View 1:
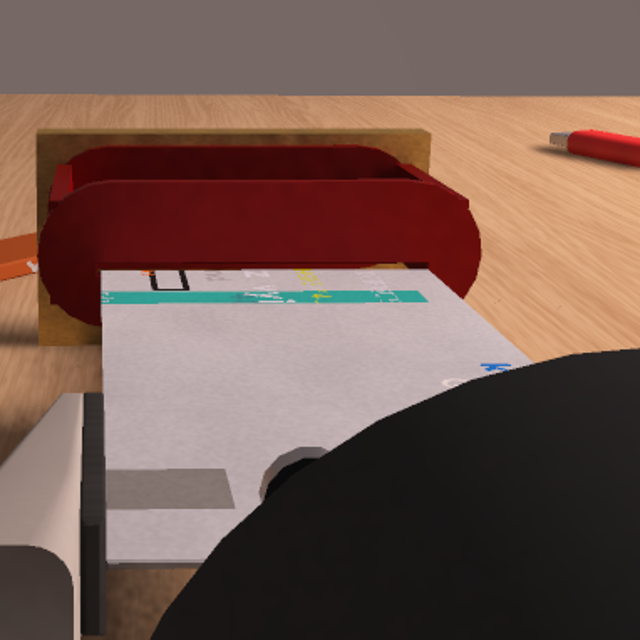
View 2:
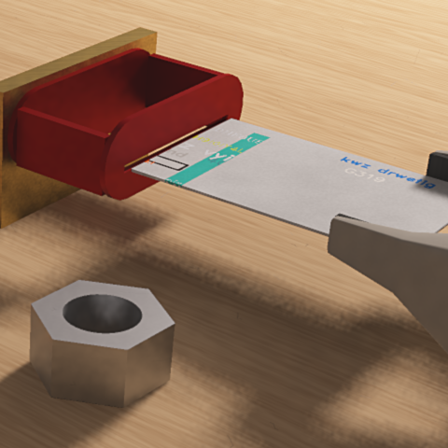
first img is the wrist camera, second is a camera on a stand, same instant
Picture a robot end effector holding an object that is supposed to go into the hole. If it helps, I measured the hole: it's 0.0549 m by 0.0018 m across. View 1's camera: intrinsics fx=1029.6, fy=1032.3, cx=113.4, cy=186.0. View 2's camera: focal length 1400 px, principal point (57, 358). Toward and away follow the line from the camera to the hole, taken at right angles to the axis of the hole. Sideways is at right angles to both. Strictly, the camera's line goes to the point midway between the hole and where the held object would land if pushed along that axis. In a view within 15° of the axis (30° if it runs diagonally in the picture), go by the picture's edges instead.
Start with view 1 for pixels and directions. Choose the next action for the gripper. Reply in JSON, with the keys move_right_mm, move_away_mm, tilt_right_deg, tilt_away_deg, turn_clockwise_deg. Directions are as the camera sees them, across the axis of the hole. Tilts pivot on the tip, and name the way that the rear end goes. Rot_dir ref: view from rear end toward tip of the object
{"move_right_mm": -0.1, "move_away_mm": 0.0, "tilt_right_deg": 0, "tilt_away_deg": 0, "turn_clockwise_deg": 0}
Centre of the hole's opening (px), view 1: (262, 269)
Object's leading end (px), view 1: (264, 272)
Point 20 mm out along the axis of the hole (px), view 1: (283, 308)
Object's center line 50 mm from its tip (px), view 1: (332, 392)
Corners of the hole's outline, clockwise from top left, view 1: (100, 264), (423, 263), (423, 274), (100, 275)
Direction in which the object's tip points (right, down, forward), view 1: [-0.02, -0.20, 0.98]
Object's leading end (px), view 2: (183, 143)
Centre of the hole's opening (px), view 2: (178, 142)
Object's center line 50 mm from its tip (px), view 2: (328, 189)
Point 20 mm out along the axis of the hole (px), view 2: (234, 160)
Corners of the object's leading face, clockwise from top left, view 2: (133, 167), (228, 119), (228, 122), (133, 169)
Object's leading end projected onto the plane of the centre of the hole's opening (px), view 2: (178, 142)
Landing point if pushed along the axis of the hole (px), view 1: (263, 269)
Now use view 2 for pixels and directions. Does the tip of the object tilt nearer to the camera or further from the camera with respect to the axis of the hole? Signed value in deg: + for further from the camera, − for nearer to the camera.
0.0
